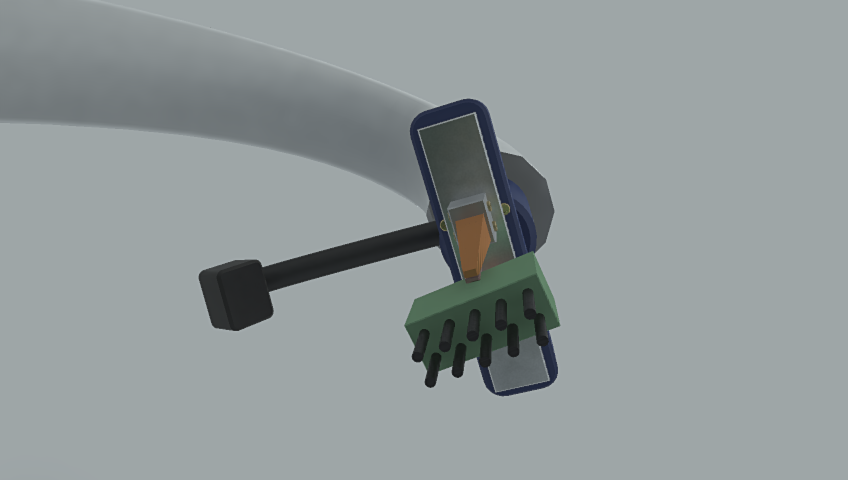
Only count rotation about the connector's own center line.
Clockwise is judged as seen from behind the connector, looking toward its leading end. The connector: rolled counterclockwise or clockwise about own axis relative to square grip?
Clockwise

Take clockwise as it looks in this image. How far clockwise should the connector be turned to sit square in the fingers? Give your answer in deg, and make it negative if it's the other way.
8

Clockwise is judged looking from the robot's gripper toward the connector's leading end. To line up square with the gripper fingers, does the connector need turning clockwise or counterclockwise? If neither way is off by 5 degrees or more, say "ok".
Counterclockwise

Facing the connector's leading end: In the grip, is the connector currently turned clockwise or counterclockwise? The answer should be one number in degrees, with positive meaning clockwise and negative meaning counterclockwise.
-8
